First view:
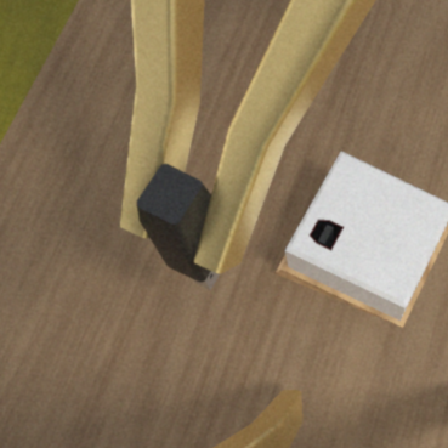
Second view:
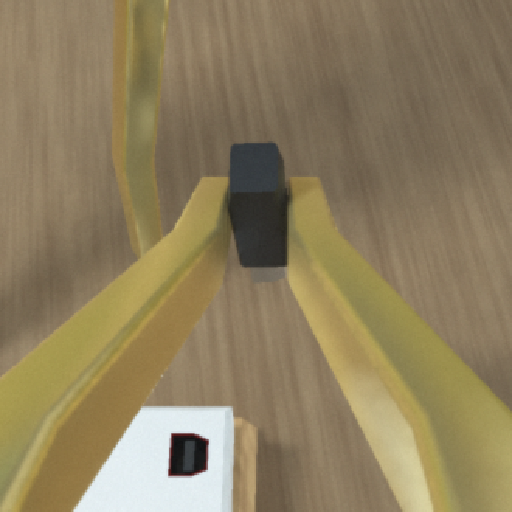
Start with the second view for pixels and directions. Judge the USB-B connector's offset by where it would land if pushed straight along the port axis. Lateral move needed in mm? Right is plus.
-23.7 mm
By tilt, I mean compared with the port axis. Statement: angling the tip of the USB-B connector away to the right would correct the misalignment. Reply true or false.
false
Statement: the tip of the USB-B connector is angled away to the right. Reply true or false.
true
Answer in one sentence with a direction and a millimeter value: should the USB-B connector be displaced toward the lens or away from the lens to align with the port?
It should be displaced 30.9 mm toward the lens.
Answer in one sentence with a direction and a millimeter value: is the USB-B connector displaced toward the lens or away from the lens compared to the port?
It is displaced 30.9 mm away from the lens.
